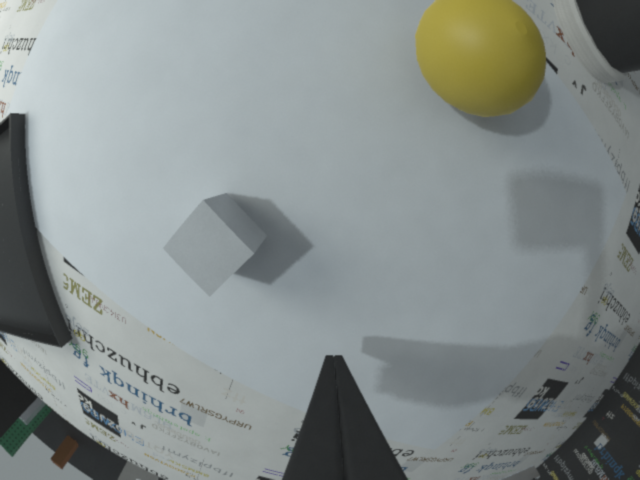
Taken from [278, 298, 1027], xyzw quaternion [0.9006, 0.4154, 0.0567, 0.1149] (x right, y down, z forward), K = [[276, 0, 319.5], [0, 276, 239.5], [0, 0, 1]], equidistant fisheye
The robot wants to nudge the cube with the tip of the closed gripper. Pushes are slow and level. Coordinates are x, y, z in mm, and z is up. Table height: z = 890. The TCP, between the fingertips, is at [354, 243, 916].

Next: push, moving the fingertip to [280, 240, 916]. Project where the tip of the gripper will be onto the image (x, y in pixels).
[222, 261]

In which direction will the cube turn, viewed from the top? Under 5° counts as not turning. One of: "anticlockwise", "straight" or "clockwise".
straight
